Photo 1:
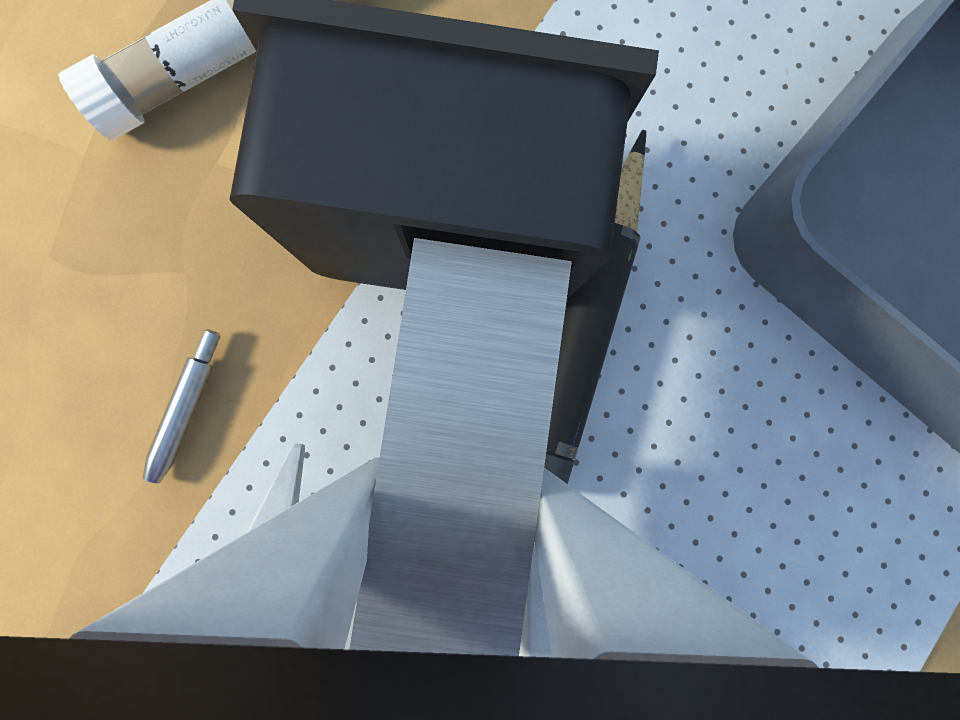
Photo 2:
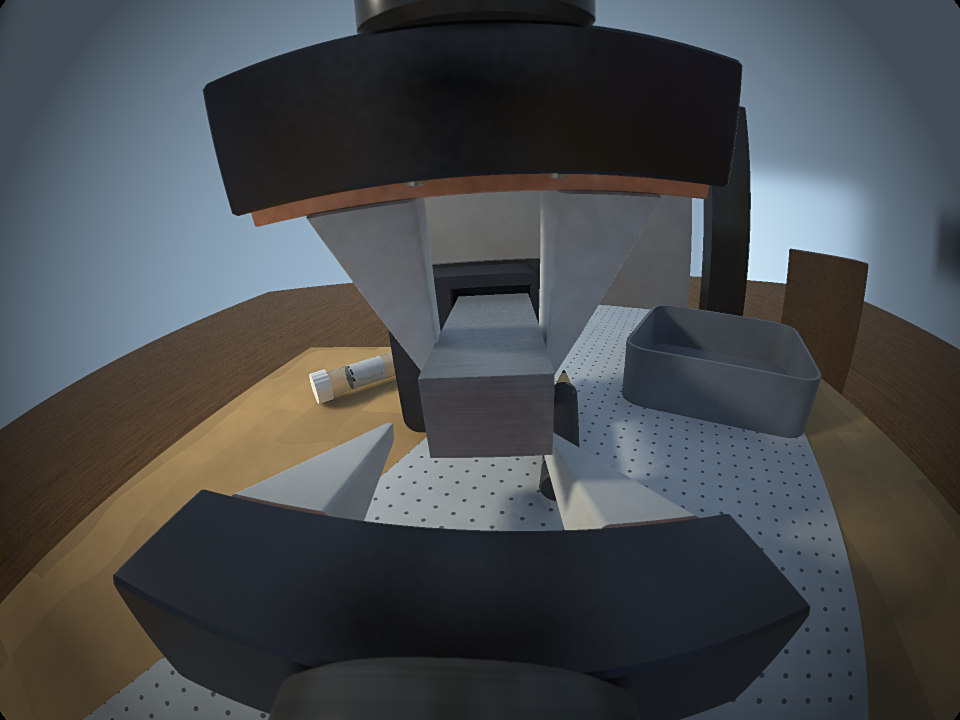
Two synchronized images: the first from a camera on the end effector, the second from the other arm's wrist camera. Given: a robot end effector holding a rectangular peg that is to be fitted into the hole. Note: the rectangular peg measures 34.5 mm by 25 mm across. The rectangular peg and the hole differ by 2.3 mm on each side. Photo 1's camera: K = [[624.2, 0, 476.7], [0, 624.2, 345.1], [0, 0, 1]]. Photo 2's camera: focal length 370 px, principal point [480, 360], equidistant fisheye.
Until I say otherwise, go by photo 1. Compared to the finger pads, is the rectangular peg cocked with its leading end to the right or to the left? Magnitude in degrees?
6° right
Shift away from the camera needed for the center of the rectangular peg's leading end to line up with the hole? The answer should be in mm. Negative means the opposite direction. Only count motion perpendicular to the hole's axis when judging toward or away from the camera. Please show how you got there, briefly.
Photo 1: leading end at [490, 262], hole at [486, 255]
Photo 2: leading end at [494, 319], hole at [492, 316]
Let g be the gap along the axis, d the offset away from photo 1's camera, and s the offset to the right in photo 1
s ≈ 1.1 mm
In photo 1 it looks 1.5 mm out along the axis: 0.97 g + 0.23 d = 1.5
In photo 2 it looks 0.9 mm out along the axis: 0.27 g + 0.95 d - 0.14 s = 0.9
Solving: g = 1.4 mm, d = 0.7 mm
So: -0.7
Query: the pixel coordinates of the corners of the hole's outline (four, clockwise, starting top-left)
[398, 225], [580, 253], [558, 279], [409, 257]
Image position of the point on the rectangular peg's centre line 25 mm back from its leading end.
[475, 366]
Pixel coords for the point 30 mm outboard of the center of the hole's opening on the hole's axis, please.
[468, 381]
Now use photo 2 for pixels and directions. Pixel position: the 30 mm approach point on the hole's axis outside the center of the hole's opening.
[490, 335]
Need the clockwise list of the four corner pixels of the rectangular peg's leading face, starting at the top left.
[458, 296], [528, 293], [529, 340], [462, 343]
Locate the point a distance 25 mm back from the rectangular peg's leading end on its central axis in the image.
[493, 334]
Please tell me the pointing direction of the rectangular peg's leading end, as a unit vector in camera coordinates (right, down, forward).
[0.05, -0.38, 0.92]
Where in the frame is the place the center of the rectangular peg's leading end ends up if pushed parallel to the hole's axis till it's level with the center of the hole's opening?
[494, 318]
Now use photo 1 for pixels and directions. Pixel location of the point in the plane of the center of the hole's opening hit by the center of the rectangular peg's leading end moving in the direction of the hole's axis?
[491, 256]
